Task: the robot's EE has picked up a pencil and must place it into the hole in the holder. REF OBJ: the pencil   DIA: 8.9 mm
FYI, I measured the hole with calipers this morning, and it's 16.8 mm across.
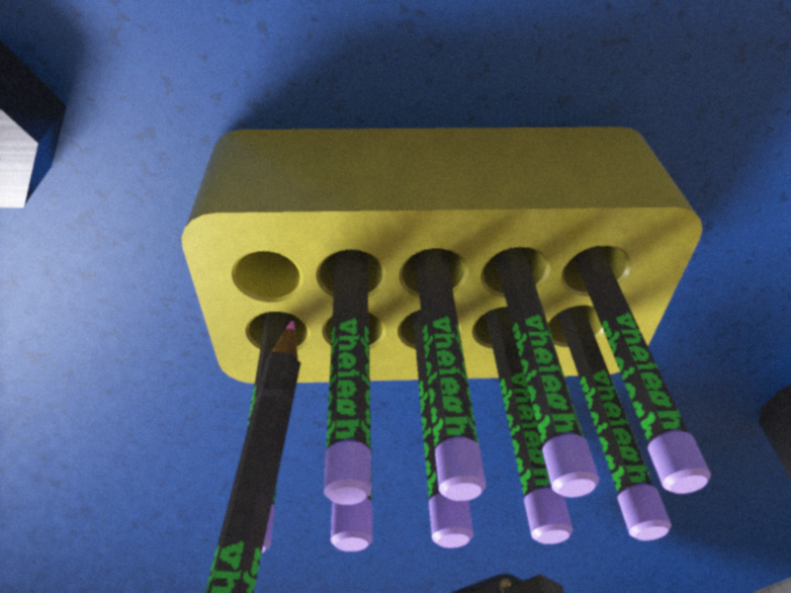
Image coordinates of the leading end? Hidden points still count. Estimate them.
(292, 322)

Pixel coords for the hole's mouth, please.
(267, 277)

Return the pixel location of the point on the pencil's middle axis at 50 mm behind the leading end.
(248, 510)

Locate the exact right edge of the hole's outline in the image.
(299, 282)

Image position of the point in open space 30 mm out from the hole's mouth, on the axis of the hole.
(252, 367)

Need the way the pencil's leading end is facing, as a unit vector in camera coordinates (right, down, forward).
[0.06, -0.73, 0.68]

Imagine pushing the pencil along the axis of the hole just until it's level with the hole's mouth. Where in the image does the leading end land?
(295, 297)

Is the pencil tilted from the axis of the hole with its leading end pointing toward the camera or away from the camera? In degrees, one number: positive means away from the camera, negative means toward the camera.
-4

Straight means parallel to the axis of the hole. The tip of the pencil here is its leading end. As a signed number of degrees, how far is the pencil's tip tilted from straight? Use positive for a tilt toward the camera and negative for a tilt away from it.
+4°

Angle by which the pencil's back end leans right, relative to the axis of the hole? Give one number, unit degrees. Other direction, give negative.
-5

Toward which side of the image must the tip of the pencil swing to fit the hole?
Left

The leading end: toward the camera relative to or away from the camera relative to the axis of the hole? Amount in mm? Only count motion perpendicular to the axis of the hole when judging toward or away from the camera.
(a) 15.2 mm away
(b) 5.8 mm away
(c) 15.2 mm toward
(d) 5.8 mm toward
b

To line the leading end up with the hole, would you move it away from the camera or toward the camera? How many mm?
toward, 5.8 mm
